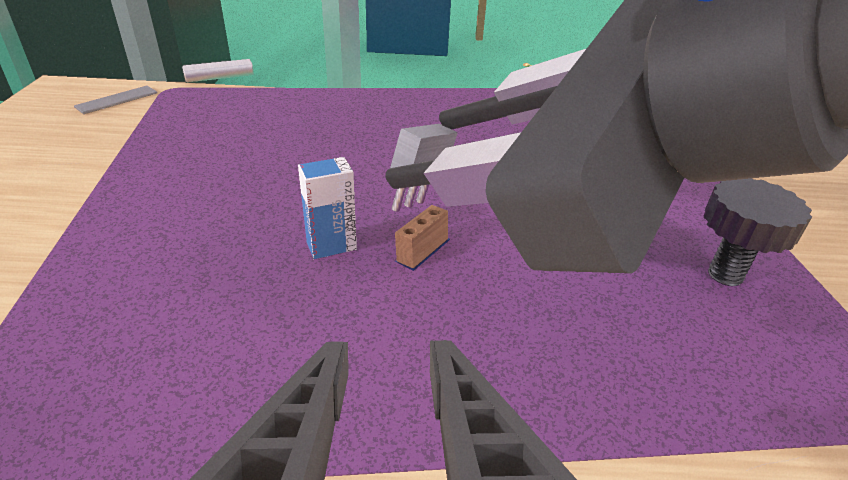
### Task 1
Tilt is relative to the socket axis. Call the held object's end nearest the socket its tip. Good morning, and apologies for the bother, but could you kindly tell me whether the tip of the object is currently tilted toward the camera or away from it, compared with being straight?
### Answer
Toward
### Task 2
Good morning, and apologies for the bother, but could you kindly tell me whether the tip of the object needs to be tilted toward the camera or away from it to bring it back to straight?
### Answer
Away
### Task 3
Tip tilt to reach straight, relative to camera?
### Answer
7° away from the camera.
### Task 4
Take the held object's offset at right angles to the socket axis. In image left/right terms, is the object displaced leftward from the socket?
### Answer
Yes
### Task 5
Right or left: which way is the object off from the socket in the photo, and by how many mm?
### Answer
Left, 7.9 mm
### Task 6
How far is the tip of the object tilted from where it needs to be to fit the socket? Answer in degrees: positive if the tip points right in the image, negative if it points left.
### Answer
-17°
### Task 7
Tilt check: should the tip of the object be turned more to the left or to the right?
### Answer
right
